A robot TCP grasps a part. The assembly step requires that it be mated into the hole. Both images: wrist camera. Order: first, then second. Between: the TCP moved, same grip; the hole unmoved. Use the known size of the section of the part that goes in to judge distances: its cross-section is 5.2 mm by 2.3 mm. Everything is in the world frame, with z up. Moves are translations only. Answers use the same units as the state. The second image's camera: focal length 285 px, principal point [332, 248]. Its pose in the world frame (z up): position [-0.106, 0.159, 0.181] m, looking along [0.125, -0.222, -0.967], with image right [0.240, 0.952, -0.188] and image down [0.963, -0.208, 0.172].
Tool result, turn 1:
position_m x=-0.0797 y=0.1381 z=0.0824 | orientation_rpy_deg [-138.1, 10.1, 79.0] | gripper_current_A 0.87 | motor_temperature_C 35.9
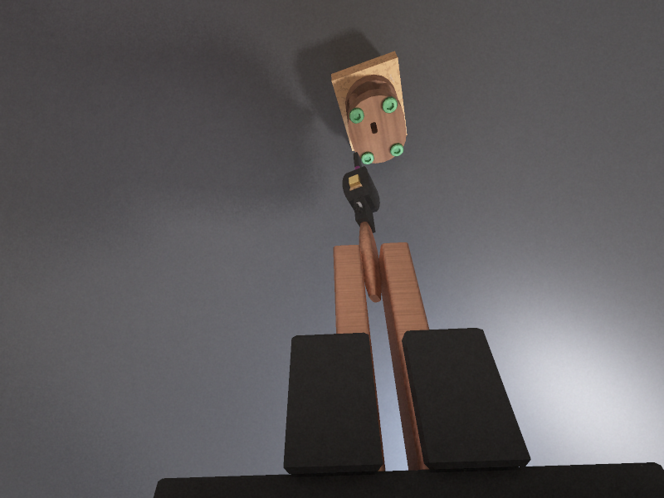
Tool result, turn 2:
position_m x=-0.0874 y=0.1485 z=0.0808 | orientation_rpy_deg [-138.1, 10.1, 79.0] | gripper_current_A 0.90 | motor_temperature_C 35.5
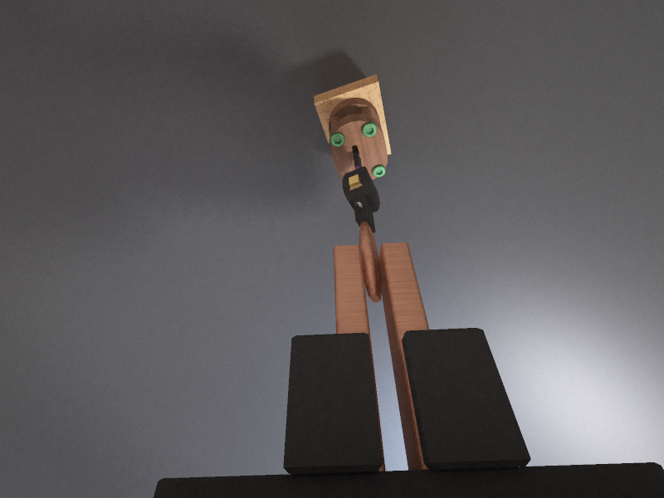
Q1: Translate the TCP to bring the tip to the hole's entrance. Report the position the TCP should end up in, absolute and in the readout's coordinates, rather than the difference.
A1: x=-0.0898 y=0.1484 z=0.0820
